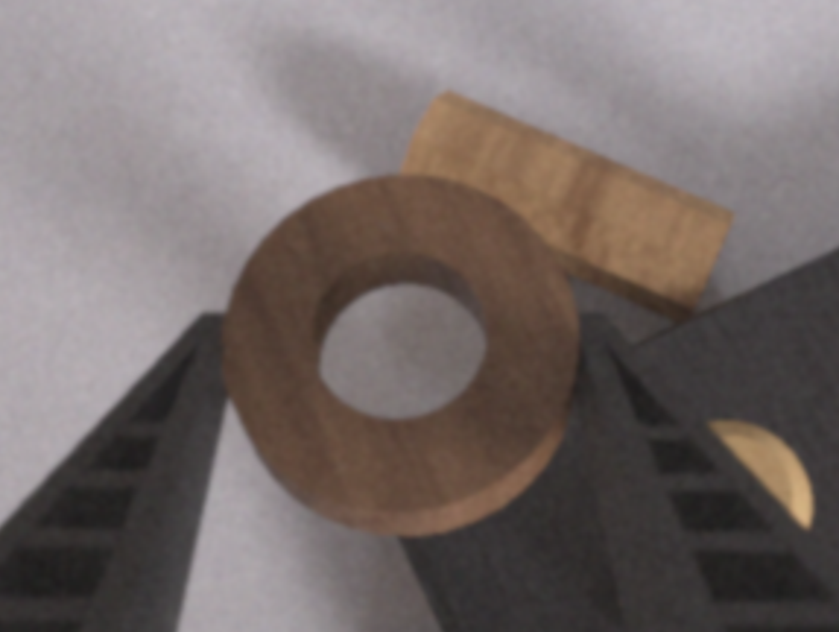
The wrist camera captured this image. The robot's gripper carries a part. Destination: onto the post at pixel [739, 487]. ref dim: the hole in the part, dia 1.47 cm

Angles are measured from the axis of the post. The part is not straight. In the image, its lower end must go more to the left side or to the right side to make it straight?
left

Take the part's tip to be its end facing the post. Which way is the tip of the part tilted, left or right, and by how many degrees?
Right, 4 degrees

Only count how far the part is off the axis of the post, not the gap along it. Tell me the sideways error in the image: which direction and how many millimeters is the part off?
Left, 30 mm
